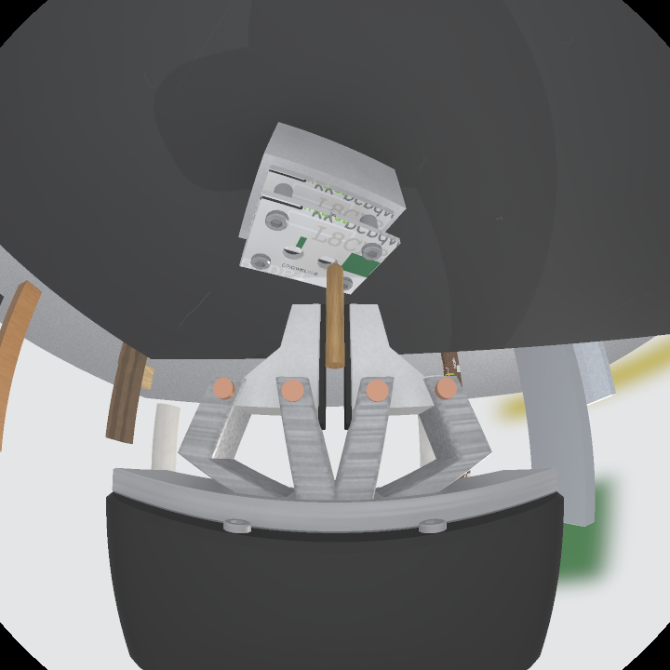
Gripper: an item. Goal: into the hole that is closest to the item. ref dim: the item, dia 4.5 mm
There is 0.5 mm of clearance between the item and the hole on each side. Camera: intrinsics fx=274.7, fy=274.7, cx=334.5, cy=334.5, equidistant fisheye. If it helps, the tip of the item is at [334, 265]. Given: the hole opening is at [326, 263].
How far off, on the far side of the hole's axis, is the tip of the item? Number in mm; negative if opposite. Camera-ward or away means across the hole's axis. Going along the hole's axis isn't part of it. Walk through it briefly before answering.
Leading end at [334, 265], hole at [326, 263]
Gap along the axis ≈ 0.2 mm
Pushed straight in, it lands at [334, 264]
Its miss has a component of 1.4 px farther from the camera
Scale that way ≈ 2.28 px/mm
Offset = 1.4 / 2.28 = 0.6 mm
Final answer: 0.6

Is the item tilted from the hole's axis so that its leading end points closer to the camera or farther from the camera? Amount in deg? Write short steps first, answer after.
Leading end at [334, 265]
20 mm back along its center line: [334, 329]
If it were straight, that would be at [334, 329]
The difference has a component of 0.0 px farther from the camera
At about 1.84 px/mm, that's 0.0 / 1.84 = 0.0 mm
Its rear end leans asin(0.0 / 20) = 0° that way
Final answer: 0°

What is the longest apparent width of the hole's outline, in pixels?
20 px

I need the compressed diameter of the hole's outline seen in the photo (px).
13 px

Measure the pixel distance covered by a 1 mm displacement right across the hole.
3.6

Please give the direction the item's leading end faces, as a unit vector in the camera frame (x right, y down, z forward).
[0.00, -0.90, 0.43]

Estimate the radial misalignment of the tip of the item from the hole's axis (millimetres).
2.3 mm
